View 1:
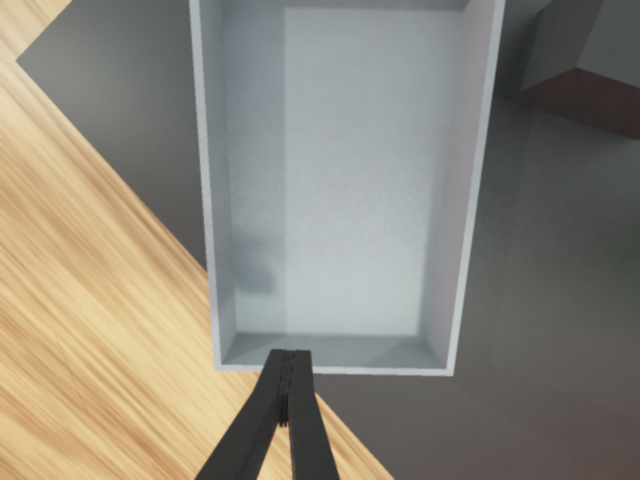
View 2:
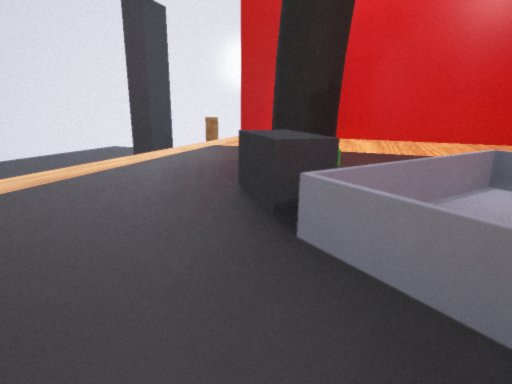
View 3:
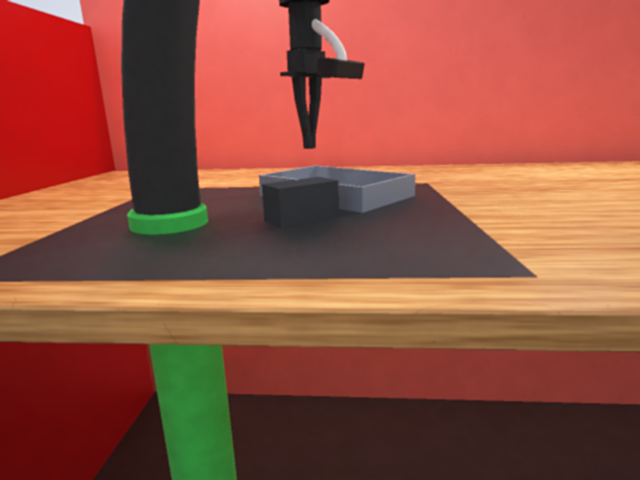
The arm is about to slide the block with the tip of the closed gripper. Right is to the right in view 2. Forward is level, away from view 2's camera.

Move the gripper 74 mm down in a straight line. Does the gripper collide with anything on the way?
Yes.
